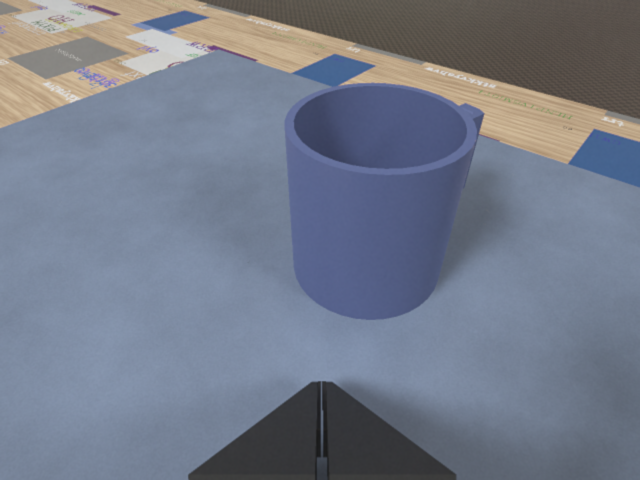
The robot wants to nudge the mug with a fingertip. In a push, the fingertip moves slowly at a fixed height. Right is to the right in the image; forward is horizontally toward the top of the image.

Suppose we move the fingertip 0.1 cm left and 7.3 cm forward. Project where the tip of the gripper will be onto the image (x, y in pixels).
(318, 248)

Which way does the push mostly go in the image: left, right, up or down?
up

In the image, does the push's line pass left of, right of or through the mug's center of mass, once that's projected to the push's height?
Left of it

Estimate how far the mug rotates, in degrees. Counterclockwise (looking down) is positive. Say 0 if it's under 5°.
-24
